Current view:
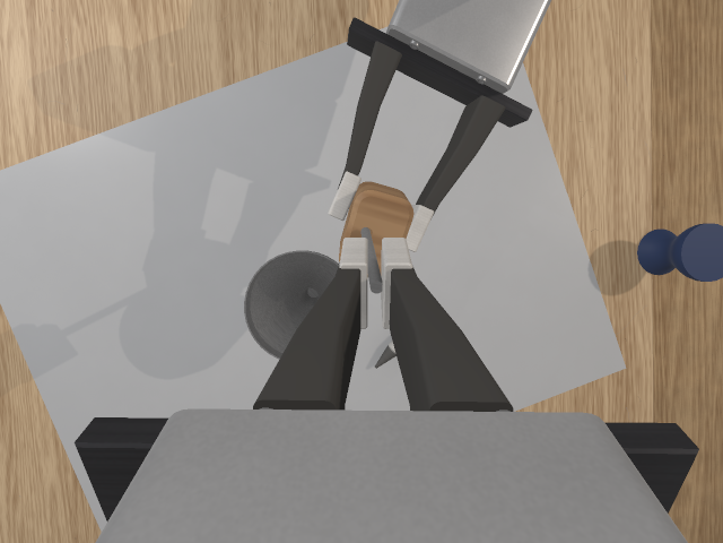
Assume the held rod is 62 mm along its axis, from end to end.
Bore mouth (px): (367, 232)
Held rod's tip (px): (365, 231)
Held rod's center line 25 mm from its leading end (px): (369, 249)
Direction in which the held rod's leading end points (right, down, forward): [-0.05, -0.37, 0.93]
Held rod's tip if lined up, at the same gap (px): (367, 234)
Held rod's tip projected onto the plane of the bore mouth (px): (365, 230)
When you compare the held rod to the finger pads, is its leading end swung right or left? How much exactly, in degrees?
Left, 3.5°
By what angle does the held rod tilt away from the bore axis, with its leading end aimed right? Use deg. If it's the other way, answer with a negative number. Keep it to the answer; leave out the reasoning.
-1.4
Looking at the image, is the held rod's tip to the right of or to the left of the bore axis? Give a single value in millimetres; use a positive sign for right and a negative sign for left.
-0.8
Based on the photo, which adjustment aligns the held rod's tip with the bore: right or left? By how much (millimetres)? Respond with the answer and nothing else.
Right, 0.8 mm
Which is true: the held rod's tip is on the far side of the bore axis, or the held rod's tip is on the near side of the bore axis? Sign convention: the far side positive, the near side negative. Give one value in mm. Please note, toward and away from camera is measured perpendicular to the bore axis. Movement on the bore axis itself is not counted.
-1.2
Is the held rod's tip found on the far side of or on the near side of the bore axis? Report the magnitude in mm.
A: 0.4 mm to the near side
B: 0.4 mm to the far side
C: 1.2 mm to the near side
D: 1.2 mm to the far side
C
